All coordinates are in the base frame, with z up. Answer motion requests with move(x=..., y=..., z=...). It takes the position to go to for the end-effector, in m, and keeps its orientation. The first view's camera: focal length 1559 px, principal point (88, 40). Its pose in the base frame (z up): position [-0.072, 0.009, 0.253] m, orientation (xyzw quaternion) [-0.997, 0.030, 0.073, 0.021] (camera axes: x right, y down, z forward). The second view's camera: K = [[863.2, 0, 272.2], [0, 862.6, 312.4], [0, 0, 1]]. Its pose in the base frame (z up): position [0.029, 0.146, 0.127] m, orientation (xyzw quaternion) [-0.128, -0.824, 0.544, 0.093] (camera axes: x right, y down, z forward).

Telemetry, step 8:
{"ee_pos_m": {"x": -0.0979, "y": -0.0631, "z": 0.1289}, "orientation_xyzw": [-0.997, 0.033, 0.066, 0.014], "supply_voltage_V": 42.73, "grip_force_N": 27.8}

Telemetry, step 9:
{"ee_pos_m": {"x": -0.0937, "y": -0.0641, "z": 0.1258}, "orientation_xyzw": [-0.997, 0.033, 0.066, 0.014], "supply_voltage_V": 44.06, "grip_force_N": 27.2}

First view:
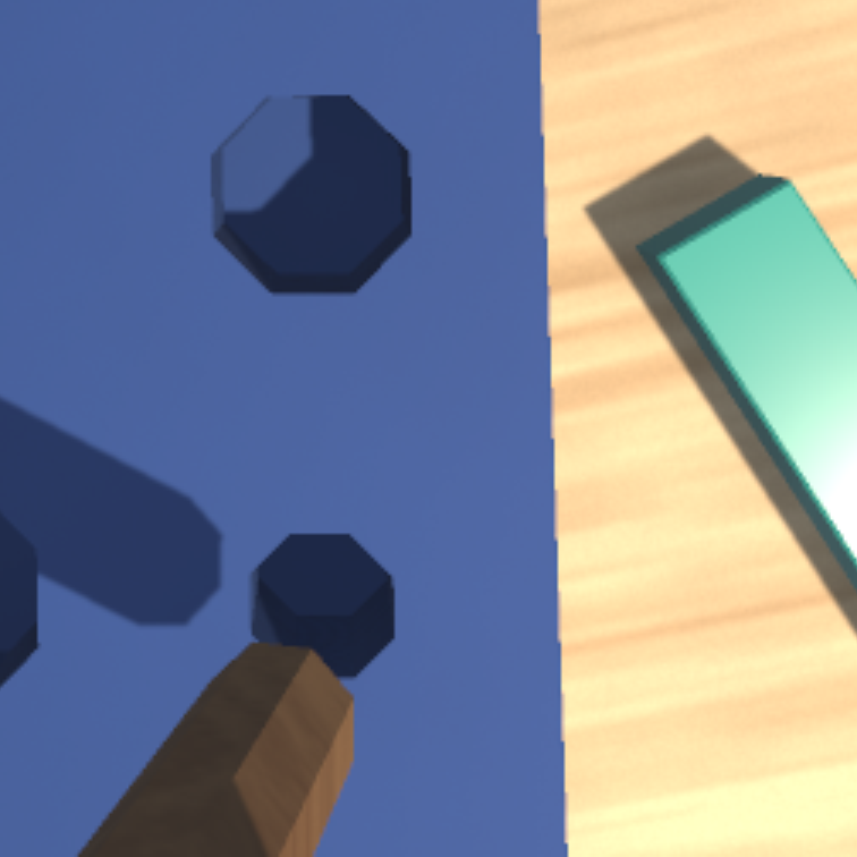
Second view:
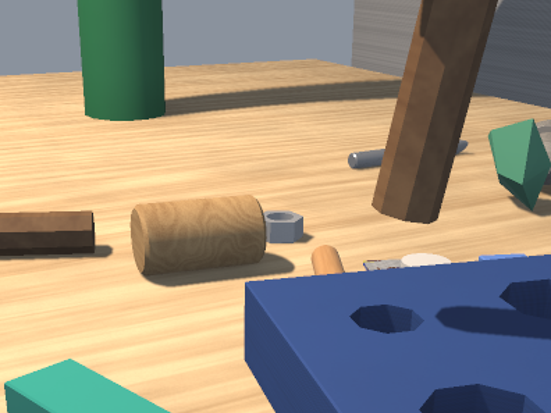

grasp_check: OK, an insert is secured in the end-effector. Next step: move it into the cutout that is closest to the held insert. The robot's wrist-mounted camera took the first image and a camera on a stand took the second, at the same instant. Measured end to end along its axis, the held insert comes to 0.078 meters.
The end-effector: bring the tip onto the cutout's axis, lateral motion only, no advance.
move(x=-0.0885, y=-0.0601, z=0.1258)
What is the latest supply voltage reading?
44.06 V
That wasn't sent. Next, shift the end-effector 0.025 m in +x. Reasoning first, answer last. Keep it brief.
Now at {"x": -0.0937, "y": -0.0641, "z": 0.1258}
Move by {"x": 0.0250, "y": 0.0000, "z": 0.0000}
x: -0.0937 + 0.0250 = -0.0687
y: -0.0641 + 0.0000 = -0.0641
z: 0.1258 + 0.0000 = 0.1258
Answer: move(x=-0.0687, y=-0.0641, z=0.1258)
